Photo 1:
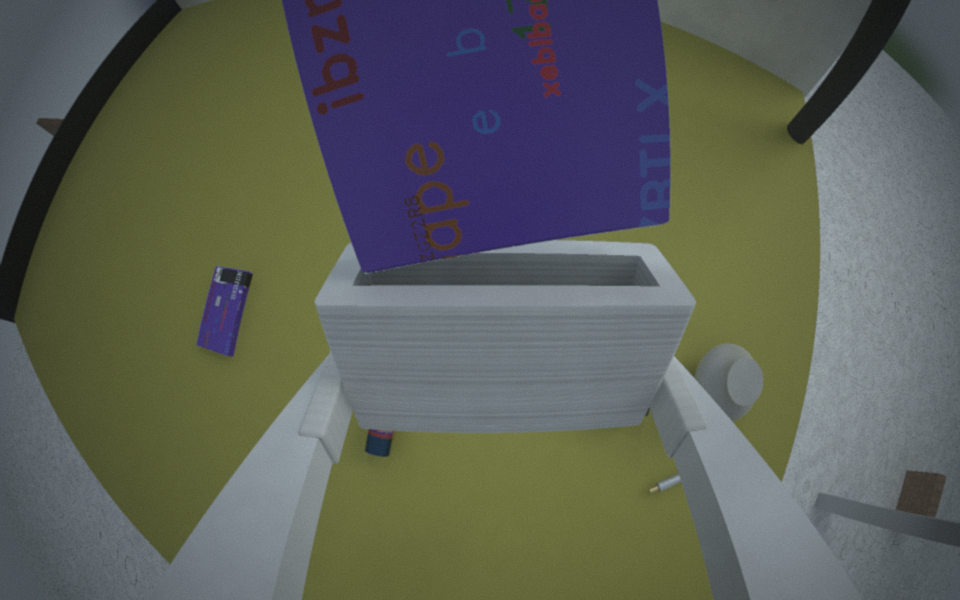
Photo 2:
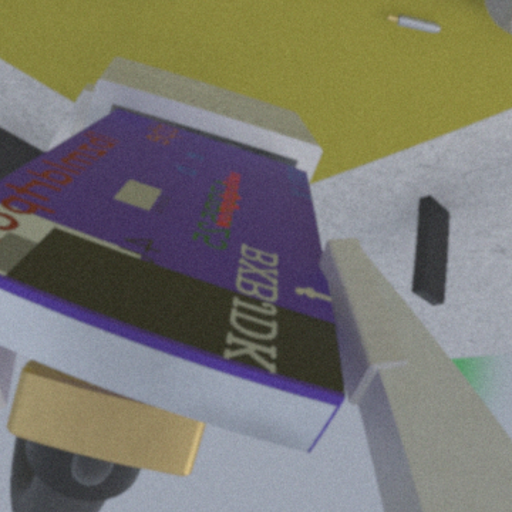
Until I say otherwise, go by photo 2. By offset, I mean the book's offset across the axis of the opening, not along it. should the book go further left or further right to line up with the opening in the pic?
further left

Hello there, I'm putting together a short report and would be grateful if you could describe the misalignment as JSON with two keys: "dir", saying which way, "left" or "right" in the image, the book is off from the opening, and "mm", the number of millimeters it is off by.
{"dir": "right", "mm": 1.5}

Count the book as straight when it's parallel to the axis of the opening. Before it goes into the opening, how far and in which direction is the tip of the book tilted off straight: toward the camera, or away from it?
7° away from the camera

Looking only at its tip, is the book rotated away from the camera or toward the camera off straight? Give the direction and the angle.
Away from the camera, 7°

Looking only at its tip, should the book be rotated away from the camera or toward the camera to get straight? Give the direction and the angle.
Toward the camera, 7°

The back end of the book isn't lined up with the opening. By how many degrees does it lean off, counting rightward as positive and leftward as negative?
-8°

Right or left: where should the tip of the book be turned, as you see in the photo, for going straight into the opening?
left

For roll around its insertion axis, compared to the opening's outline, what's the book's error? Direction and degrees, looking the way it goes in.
Counterclockwise 2°

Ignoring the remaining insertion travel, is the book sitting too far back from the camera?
No.

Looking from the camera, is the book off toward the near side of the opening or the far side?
Near side

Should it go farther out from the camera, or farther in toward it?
Farther out from the camera, 0.7 mm.

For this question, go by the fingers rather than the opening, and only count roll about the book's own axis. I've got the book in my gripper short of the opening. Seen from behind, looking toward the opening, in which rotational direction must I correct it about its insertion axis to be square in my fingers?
Counter-clockwise
